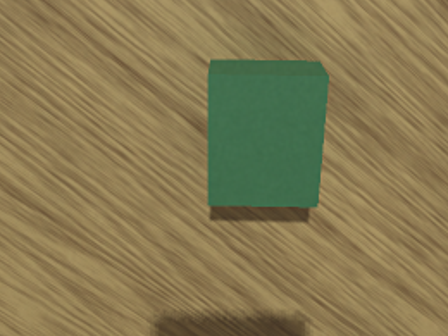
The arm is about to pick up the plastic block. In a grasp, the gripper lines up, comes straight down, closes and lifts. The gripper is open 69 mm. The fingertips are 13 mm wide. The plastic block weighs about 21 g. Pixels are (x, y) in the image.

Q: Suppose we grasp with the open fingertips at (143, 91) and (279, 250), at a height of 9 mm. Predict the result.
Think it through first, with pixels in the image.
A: Way in: clear.
The fingers overlap it by 9 mm from their tips.
They meet a corner or a slope.
That's too steep for friction to hold.
Answer: It slips out as the fingers close.
